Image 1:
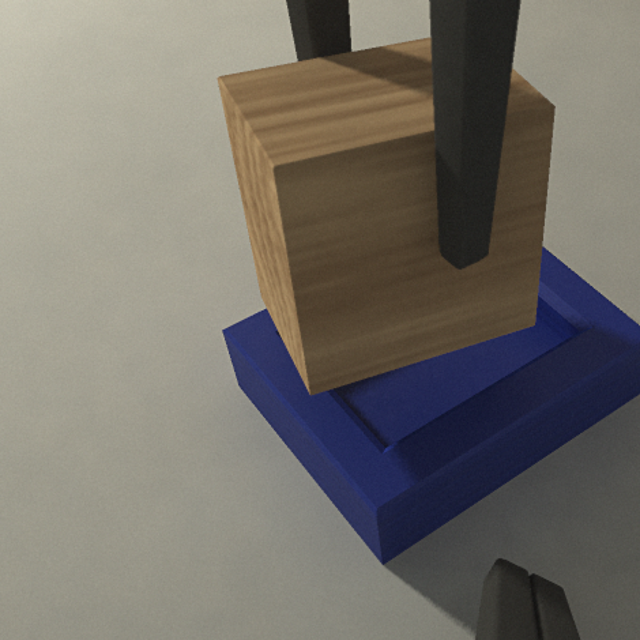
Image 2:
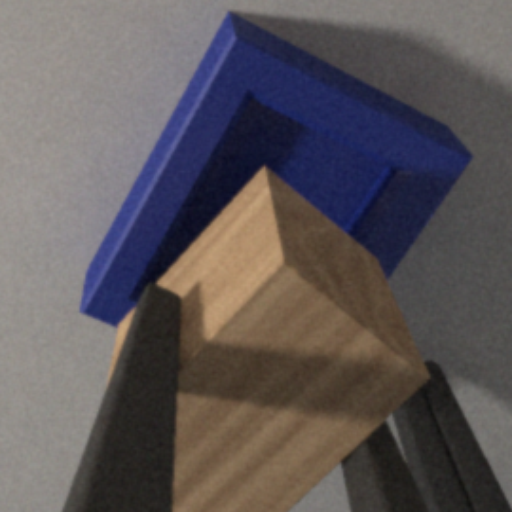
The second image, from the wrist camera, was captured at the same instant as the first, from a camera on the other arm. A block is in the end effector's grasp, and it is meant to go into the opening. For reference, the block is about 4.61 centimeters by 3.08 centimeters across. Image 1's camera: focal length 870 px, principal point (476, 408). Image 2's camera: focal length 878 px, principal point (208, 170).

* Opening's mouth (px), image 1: (435, 329)
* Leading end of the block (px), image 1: (396, 312)
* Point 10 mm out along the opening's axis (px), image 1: (435, 295)
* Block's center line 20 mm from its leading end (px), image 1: (391, 227)
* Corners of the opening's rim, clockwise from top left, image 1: (288, 333), (477, 236), (580, 324), (384, 442)
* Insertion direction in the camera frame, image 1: [-0.02, 0.62, 0.79]
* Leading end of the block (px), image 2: (246, 291)
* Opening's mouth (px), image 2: (266, 237)
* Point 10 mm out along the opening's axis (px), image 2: (271, 259)
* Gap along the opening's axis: 9.9 mm
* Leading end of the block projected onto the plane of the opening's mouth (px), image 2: (242, 267)
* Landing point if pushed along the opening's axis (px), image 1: (398, 345)
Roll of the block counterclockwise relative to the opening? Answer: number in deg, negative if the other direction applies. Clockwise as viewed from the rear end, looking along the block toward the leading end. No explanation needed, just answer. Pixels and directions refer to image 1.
-12
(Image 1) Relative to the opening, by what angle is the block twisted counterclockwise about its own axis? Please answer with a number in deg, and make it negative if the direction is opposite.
-12
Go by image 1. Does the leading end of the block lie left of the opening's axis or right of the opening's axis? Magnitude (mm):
7.9 mm left
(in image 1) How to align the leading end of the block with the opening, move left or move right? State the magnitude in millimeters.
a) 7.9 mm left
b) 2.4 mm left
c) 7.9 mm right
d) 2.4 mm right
c
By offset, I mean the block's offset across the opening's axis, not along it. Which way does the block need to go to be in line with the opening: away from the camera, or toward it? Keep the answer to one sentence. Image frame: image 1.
It needs to go away from the camera.
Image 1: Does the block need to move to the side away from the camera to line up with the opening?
Yes
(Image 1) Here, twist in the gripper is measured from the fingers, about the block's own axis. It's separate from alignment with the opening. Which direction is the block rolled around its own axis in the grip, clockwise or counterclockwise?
Clockwise
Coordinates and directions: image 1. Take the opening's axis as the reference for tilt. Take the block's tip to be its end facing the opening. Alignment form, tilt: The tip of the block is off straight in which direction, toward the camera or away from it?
The tip is off straight by 6° toward the camera.
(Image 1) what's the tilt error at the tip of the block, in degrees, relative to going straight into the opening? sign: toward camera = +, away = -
+6°
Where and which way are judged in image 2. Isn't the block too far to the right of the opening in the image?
No
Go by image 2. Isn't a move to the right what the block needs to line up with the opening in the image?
Yes
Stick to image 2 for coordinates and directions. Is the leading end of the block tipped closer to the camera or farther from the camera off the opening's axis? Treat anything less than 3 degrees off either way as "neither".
Farther
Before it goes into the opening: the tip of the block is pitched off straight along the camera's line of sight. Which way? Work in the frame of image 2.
Away from the lens
